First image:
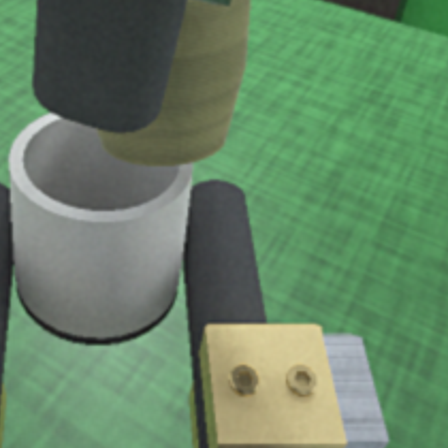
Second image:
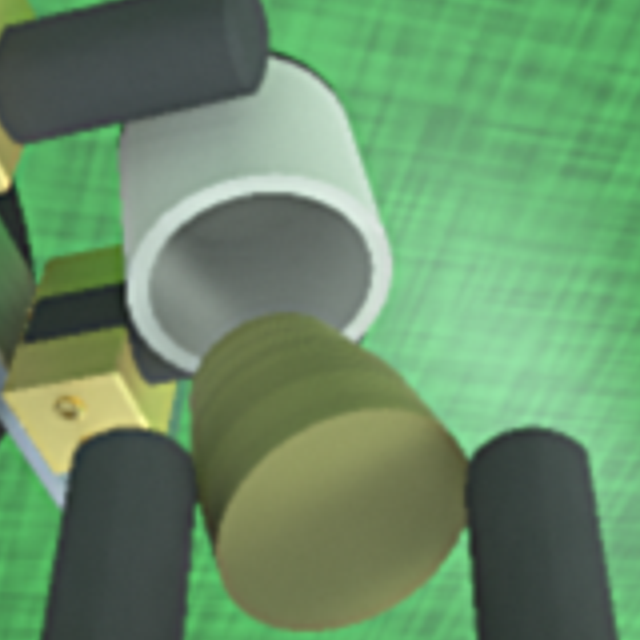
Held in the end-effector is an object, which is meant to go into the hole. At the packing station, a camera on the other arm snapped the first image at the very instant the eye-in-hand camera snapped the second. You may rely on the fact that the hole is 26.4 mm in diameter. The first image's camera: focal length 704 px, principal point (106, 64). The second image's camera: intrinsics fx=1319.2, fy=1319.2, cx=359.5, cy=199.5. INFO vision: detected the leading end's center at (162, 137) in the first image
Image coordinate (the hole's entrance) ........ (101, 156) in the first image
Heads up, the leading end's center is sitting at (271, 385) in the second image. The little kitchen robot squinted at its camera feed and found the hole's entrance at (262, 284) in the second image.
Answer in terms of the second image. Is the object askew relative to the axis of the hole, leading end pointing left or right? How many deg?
11° left

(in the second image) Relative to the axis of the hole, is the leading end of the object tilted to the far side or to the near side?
far side

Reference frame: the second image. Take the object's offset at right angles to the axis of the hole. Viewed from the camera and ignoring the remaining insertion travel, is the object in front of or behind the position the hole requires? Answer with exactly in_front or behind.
behind

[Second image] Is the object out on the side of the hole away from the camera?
Yes

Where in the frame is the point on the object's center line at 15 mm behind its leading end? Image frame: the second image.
(314, 462)

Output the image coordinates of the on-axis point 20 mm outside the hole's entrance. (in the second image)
(286, 405)

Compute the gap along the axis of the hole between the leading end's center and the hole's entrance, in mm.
6.5

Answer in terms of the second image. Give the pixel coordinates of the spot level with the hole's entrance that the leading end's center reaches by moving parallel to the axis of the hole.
(264, 348)

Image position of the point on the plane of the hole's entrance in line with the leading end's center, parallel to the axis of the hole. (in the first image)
(159, 169)

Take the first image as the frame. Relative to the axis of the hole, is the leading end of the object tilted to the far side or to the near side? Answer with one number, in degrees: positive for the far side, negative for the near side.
-12

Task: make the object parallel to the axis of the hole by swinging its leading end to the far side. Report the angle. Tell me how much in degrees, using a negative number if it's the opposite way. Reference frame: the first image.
12
